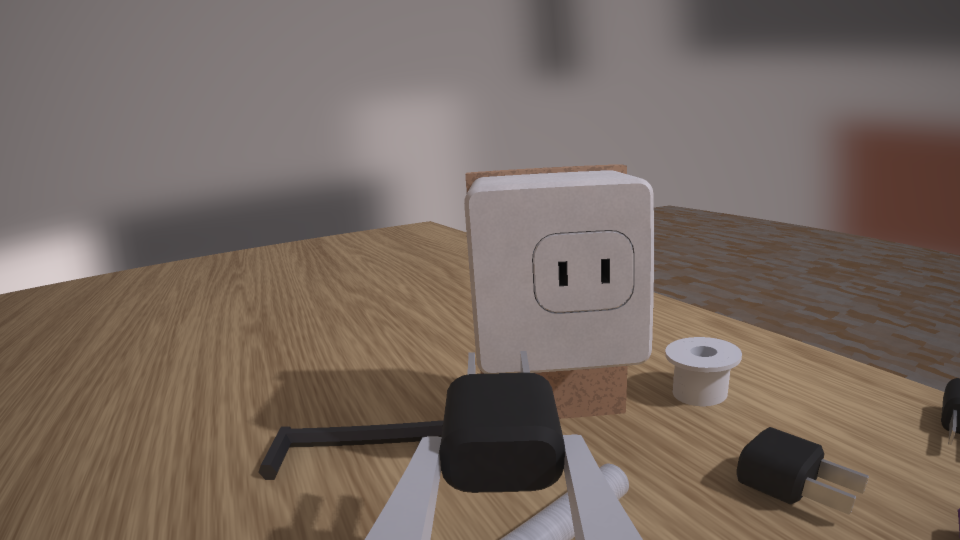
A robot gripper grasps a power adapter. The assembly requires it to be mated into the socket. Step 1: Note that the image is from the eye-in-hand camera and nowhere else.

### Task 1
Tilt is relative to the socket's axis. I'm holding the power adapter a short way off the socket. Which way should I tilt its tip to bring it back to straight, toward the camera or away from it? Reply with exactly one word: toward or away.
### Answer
away
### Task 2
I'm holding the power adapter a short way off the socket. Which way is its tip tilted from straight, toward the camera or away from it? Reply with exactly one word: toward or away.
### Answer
toward
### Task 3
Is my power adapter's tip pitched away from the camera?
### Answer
No.
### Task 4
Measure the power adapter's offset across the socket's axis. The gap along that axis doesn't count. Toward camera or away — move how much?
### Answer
8 mm toward the camera.
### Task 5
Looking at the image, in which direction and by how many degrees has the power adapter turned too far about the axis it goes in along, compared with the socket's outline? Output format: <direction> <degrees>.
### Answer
clockwise 3
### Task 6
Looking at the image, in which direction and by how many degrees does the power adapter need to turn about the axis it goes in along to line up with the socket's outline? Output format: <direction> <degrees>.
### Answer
counterclockwise 3
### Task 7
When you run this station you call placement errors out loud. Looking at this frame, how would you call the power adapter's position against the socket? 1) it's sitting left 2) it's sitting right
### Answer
1
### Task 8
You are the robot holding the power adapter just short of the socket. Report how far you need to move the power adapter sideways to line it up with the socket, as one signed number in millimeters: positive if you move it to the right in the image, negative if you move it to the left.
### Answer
+29 mm
